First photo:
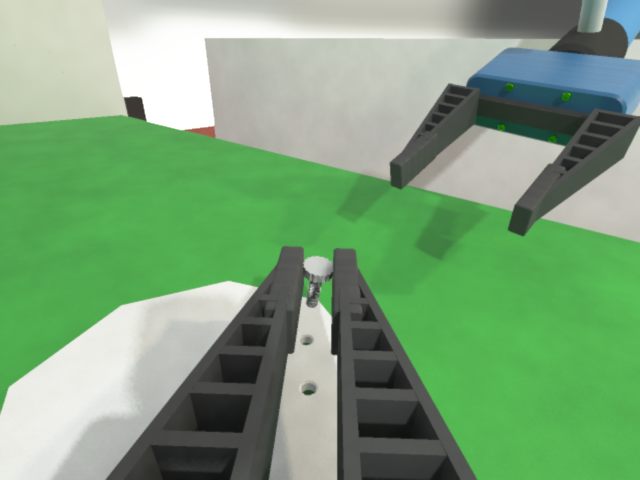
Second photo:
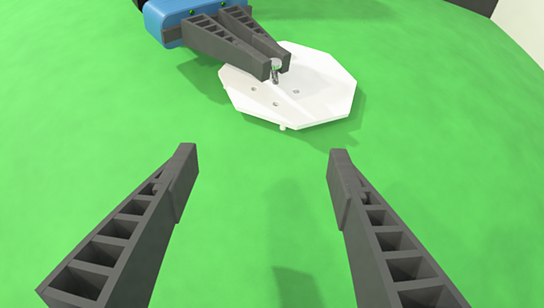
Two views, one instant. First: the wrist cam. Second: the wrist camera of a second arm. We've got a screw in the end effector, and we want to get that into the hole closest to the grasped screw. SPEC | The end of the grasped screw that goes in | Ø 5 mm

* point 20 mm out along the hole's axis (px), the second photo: (278,84)
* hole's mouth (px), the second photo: (276,103)
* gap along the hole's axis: 21 mm
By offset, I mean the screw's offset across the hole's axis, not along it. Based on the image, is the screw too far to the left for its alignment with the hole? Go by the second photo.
Yes
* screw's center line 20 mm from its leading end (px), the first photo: (318,266)
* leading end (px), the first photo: (311,304)
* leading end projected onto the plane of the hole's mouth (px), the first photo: (311,342)
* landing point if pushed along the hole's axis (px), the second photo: (272,103)
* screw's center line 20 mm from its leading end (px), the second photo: (273,62)
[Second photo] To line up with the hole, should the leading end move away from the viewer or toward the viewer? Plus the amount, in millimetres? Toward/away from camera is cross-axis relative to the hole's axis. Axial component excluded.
away, 1 mm
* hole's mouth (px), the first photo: (306,339)
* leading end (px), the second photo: (275,83)
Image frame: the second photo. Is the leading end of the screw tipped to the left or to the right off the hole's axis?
right
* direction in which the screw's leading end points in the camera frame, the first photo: [-0.17, 0.78, 0.60]
